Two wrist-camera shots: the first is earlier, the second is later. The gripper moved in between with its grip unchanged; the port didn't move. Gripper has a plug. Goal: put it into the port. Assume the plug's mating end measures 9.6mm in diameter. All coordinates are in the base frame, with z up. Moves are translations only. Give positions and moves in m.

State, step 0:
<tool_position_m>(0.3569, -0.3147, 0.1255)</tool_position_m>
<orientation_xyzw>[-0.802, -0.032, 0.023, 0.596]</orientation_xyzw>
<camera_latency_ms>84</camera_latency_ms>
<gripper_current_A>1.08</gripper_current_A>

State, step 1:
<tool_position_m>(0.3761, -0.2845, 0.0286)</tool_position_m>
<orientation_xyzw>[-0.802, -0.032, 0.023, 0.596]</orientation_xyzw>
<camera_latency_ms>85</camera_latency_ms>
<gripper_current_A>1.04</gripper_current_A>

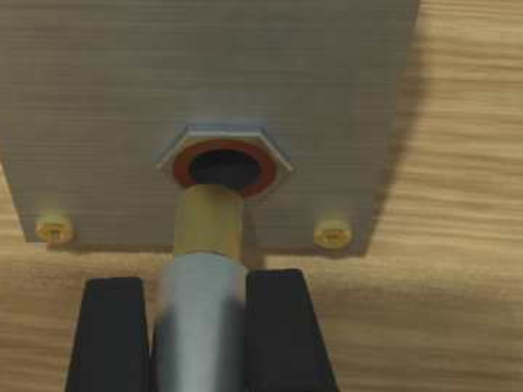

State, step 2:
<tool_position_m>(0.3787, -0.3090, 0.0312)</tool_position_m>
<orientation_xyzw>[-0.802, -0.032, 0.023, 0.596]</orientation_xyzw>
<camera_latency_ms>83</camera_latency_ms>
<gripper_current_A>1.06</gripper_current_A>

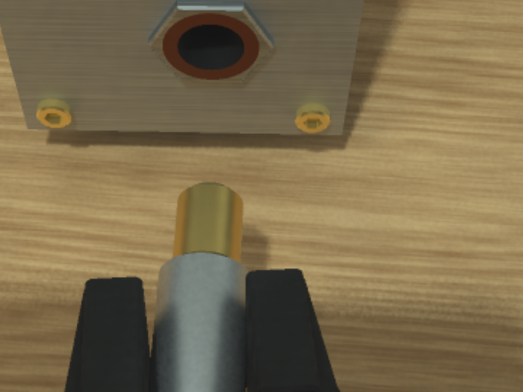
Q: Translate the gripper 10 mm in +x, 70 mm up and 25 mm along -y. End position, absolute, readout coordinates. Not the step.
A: (0.3887, -0.3340, 0.1012)
